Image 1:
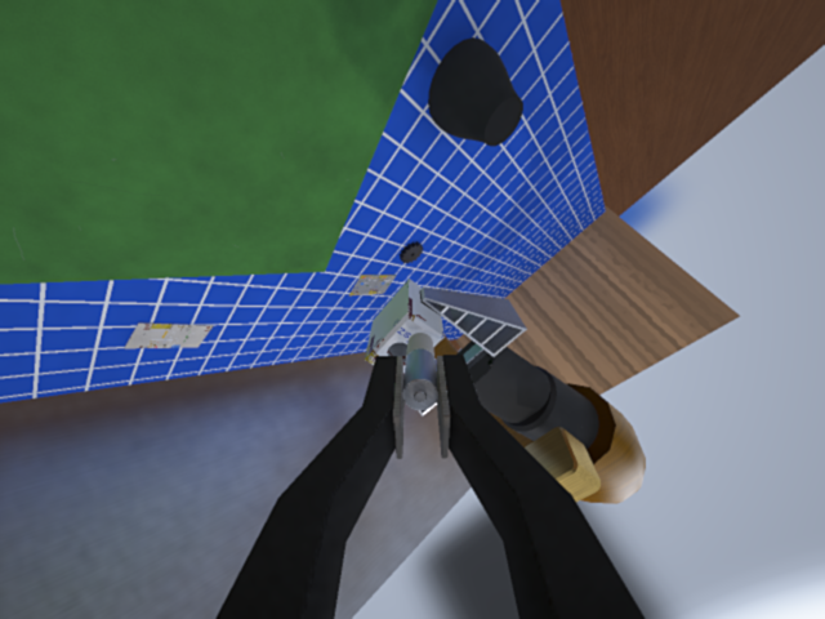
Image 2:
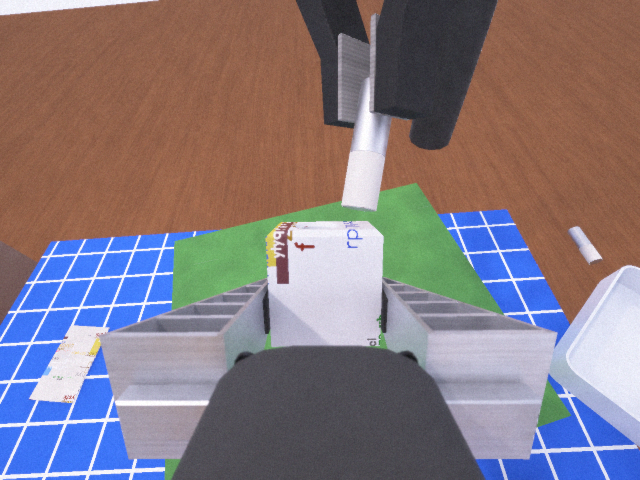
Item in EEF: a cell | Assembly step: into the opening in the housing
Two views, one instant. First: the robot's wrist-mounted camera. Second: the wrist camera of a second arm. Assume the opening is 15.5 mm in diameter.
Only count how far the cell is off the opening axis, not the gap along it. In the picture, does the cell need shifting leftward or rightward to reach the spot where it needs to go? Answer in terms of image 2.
It needs shifting leftward.

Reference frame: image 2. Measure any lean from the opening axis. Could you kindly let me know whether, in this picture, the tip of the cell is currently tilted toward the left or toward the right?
The tip is tilted toward the left.

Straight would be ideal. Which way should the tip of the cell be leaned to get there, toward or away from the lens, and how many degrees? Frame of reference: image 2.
Away from the lens, 10°
